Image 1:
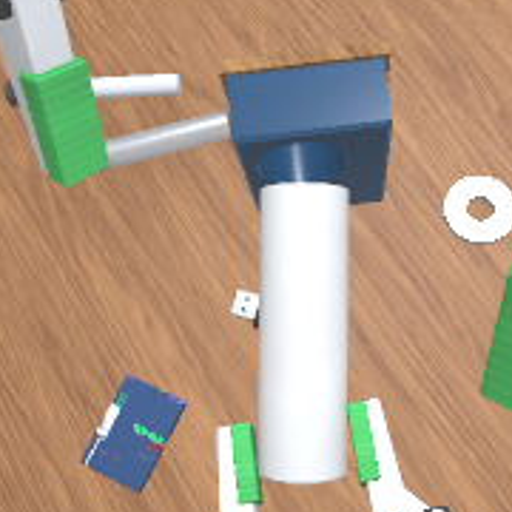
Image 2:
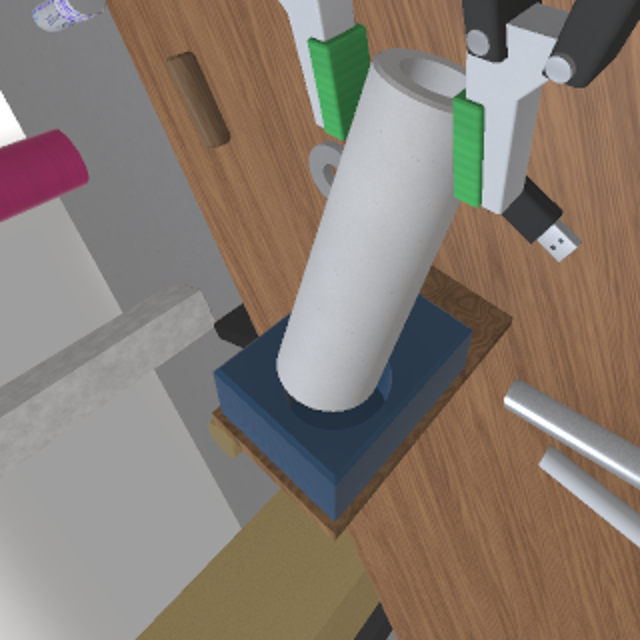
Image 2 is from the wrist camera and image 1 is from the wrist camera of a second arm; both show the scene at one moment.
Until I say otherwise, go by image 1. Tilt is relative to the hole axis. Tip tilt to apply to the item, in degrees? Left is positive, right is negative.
+6°
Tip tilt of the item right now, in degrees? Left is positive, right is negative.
-6°
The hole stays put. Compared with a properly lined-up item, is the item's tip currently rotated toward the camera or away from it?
The tip is rotated 14° toward the camera.
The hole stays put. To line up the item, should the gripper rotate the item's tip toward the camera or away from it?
Rotate the tip 14° away from the camera.
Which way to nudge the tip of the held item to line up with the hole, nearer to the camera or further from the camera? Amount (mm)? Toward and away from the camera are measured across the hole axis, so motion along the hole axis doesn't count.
4.3 mm further
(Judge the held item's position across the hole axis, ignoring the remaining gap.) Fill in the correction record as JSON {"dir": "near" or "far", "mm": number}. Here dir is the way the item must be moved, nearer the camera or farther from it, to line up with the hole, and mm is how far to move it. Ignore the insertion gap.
{"dir": "far", "mm": 4.3}
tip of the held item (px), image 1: (304, 190)
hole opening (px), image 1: (302, 165)
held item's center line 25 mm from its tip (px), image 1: (303, 259)
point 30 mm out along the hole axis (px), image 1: (310, 239)
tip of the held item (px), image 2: (329, 365)
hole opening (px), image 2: (339, 378)
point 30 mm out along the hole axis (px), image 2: (340, 320)
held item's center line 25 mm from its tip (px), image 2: (351, 308)
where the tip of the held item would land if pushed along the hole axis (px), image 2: (329, 387)
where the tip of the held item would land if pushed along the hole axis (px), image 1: (301, 160)
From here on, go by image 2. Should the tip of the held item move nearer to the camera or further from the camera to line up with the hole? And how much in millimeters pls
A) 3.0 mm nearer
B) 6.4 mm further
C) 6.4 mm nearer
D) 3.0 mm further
D
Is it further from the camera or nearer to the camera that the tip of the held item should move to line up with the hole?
further
